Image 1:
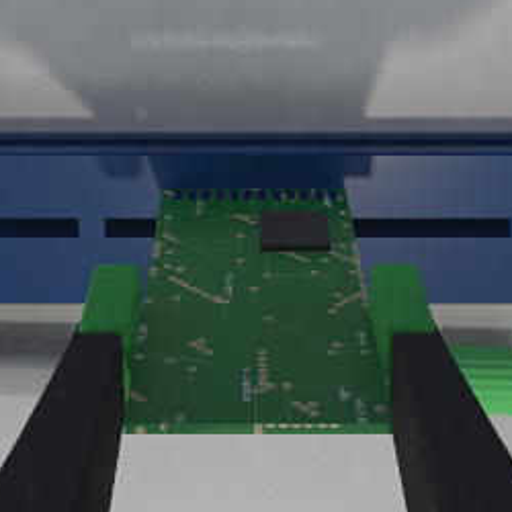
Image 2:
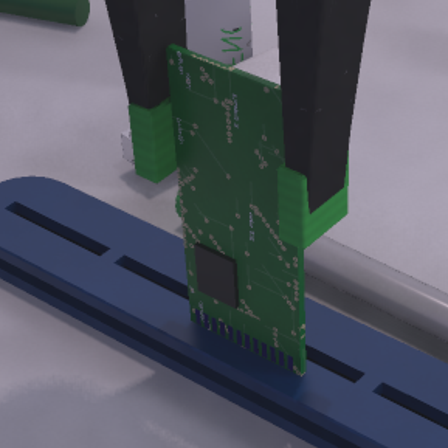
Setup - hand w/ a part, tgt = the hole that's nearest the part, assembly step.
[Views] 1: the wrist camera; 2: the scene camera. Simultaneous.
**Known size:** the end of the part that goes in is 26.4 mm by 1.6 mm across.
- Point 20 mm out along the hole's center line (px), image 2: [296, 262]

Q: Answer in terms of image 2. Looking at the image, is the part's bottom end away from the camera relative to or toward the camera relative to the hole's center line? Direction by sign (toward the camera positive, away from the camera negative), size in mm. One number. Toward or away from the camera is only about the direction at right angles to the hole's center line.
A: -0.9

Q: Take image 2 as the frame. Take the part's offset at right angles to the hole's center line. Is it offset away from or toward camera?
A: Away
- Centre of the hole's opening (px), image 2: [298, 348]
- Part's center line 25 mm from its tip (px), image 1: [255, 273]
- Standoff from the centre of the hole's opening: 0.2 mm
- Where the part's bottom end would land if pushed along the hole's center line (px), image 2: [247, 347]
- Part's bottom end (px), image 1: [253, 194]
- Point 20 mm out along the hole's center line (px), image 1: [194, 292]
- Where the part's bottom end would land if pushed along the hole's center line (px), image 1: [253, 193]
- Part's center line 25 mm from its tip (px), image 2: [241, 238]

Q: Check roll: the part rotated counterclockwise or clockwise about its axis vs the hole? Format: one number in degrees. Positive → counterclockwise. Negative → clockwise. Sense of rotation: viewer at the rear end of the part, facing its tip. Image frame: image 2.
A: 0
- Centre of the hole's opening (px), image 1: [199, 227]
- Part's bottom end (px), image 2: [247, 346]
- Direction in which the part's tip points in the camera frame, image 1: [0.00, -0.40, 0.92]

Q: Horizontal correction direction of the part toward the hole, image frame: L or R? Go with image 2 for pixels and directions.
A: R

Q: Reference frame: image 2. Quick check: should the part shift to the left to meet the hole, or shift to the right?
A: It should shift to the right.
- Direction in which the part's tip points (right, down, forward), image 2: [0.08, 0.70, 0.71]
